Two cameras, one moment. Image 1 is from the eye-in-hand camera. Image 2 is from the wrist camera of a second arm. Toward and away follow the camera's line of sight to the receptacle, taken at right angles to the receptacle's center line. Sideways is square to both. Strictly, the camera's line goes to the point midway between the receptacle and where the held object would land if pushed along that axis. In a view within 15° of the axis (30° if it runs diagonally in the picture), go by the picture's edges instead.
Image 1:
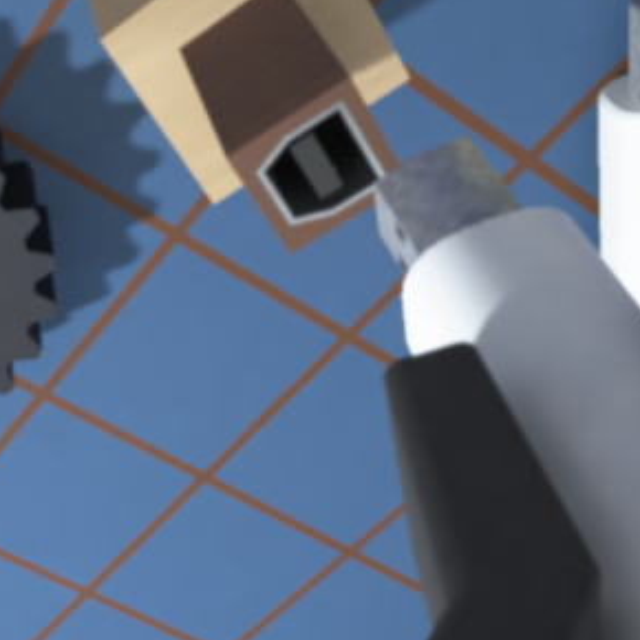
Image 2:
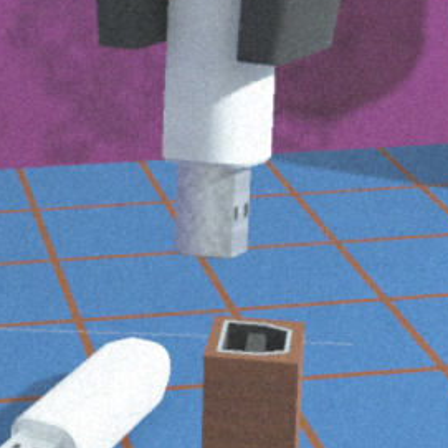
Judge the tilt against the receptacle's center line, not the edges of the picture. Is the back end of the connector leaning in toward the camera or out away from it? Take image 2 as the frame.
away

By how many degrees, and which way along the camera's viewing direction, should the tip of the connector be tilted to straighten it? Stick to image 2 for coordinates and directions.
11.6° away from the camera

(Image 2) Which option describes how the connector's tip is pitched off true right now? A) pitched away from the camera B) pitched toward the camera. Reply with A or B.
B

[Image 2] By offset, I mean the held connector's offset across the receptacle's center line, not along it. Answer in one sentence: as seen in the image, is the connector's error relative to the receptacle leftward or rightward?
Its error is leftward.

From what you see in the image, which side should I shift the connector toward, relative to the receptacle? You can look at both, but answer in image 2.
The right
